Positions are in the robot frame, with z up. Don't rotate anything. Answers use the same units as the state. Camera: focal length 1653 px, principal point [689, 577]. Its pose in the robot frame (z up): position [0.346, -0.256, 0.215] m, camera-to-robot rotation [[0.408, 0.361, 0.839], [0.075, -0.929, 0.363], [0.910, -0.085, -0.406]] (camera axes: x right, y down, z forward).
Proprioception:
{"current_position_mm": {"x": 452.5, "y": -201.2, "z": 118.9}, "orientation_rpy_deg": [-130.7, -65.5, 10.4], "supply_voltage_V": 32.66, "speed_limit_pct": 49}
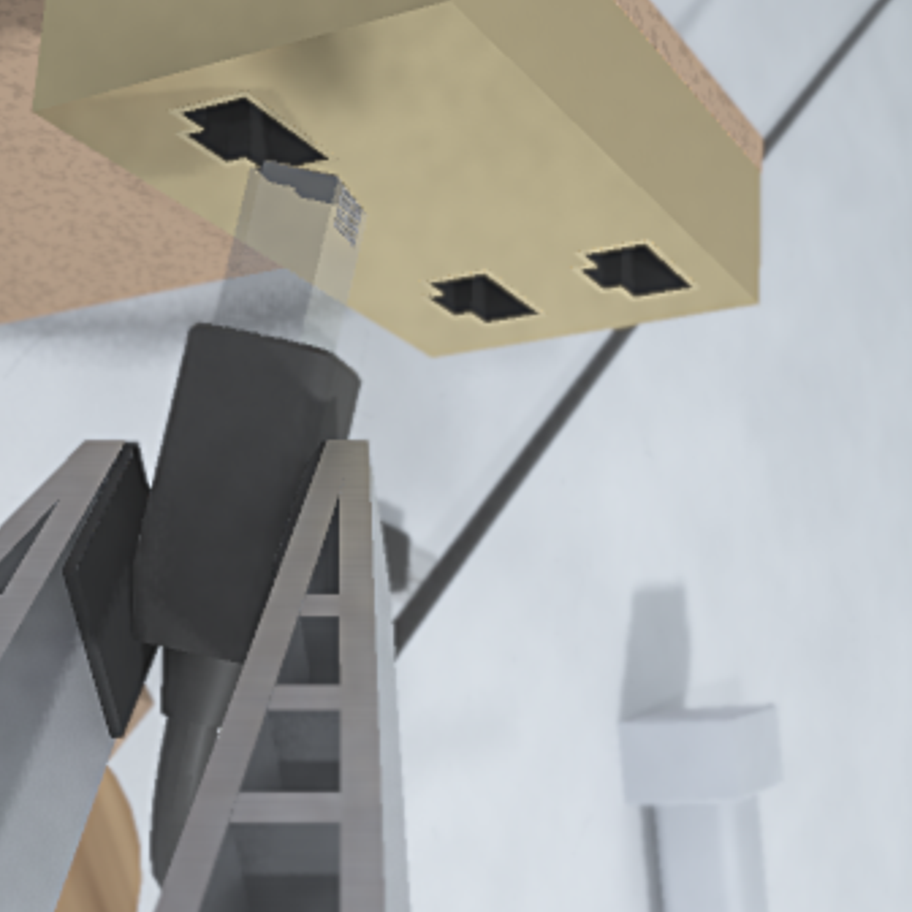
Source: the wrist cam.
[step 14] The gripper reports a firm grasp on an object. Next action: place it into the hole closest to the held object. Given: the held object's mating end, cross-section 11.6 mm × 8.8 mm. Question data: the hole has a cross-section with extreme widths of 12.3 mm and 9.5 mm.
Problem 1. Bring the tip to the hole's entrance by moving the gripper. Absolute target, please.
{"x": 451.5, "y": -194.8, "z": 111.5}

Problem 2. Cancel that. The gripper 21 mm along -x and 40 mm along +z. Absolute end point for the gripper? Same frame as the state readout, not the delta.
{"x": 431.5, "y": -201.2, "z": 158.9}
